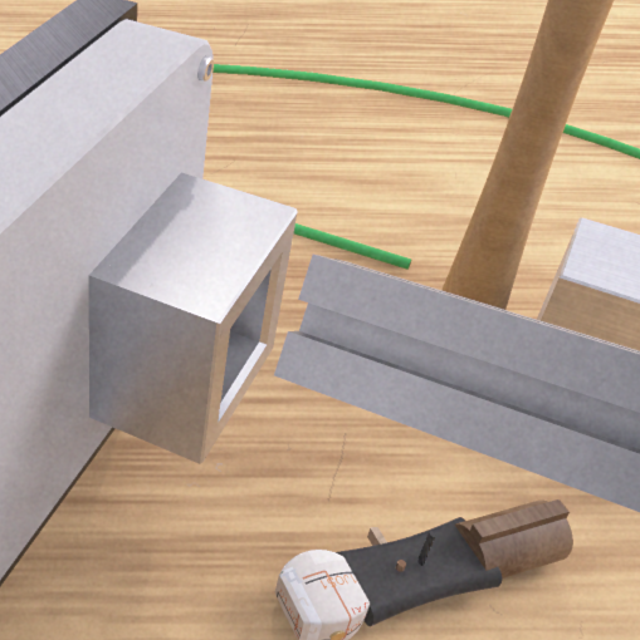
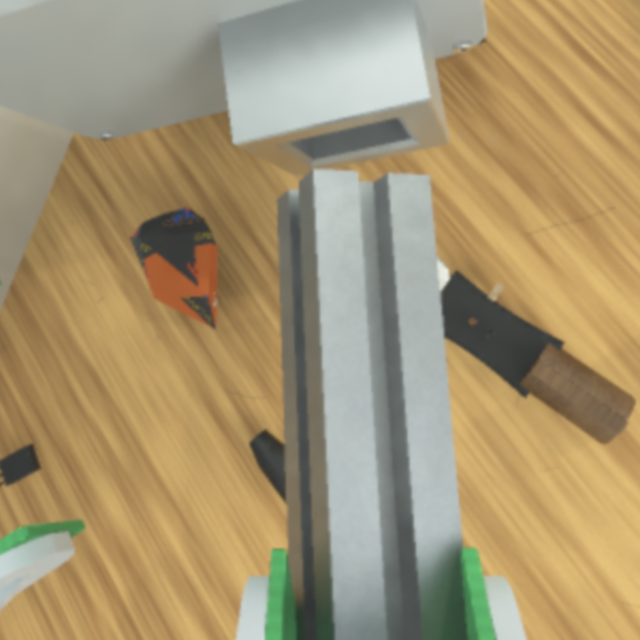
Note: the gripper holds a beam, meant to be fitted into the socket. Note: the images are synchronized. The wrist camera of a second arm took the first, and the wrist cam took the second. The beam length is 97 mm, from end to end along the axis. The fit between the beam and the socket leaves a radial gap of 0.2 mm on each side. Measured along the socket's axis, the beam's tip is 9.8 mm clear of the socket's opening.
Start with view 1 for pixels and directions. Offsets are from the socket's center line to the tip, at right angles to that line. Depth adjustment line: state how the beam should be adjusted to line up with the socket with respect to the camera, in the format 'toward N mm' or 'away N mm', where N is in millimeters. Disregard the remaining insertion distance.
away 6.2 mm
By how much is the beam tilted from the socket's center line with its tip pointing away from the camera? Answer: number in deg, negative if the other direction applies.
7
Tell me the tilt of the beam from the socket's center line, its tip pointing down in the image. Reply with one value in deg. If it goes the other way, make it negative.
1
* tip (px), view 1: [311, 315]
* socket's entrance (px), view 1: [250, 337]
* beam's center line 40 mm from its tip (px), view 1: [563, 400]
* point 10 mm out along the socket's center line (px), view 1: [304, 357]
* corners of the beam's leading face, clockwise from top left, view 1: [312, 253], [346, 261], [311, 370], [273, 375]
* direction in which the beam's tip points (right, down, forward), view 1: [-0.84, -0.31, 0.43]
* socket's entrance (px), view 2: [351, 144]
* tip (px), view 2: [348, 188]
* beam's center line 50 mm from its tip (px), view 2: [367, 502]
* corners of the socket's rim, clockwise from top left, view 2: [282, 145], [395, 119], [413, 144], [314, 165]
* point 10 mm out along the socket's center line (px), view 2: [359, 196]
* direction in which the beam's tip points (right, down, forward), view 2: [-0.03, -0.97, 0.25]
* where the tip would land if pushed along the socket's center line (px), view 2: [340, 133]
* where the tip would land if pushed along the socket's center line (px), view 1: [256, 296]
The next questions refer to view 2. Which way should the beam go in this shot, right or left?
It should go right.
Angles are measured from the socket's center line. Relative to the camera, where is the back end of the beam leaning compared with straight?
Toward the camera
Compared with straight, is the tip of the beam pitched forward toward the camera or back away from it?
The tip is pitched back away from the camera.
